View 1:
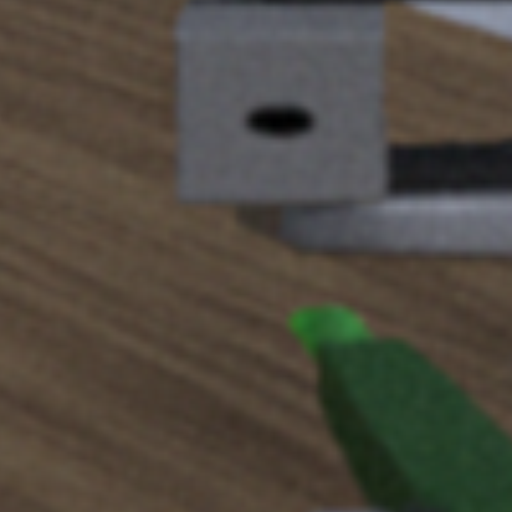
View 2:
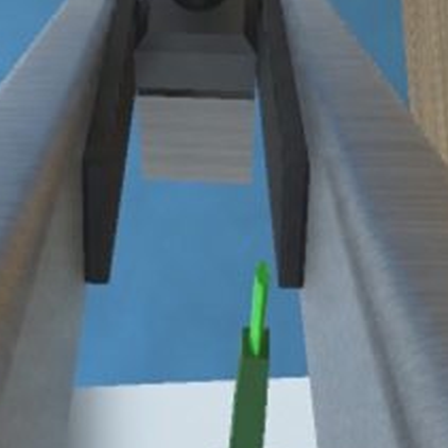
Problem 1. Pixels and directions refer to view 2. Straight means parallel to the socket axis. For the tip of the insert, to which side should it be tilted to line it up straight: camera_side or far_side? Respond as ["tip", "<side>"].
["tip", "camera_side"]

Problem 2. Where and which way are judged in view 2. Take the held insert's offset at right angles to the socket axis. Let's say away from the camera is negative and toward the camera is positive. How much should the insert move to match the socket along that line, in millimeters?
-3.4 mm

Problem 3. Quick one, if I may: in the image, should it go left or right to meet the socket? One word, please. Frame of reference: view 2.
left

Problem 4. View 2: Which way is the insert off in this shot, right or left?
It's off to the right.

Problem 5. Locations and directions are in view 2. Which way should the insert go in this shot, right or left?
It should go left.

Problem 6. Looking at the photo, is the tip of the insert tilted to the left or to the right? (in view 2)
To the right.

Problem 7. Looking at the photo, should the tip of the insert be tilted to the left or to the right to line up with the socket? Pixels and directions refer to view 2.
To the left.

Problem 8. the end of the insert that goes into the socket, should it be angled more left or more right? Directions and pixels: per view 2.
left
